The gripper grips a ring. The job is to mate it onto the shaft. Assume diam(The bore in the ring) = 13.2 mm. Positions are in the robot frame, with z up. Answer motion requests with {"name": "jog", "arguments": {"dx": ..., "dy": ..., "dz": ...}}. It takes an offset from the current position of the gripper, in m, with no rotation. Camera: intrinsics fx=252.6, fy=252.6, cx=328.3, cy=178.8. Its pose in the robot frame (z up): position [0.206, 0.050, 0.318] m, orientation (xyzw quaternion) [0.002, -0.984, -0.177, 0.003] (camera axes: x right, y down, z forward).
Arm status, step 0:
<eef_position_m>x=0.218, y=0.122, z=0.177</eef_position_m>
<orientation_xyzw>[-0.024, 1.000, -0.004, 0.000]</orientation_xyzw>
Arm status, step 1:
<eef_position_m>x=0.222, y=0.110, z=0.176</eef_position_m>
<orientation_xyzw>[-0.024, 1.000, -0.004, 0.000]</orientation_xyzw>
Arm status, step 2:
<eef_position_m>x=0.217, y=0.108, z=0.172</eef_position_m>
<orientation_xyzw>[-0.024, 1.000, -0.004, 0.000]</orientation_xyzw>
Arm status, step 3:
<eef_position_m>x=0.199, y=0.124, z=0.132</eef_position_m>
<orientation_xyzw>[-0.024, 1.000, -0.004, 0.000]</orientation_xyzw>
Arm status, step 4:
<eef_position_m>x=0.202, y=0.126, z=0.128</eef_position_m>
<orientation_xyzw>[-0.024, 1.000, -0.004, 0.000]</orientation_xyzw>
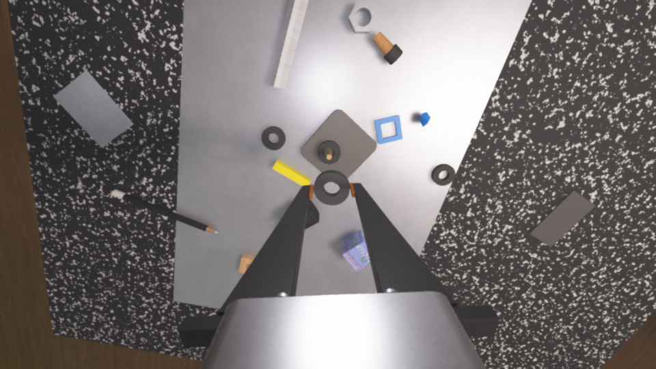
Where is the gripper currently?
x=0.202, y=0.126, z=0.128
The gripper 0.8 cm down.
{"name": "jog", "arguments": {"dx": 0.000, "dy": 0.000, "dz": -0.008}}
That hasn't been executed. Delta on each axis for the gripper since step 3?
x=0.003, y=0.002, z=-0.004
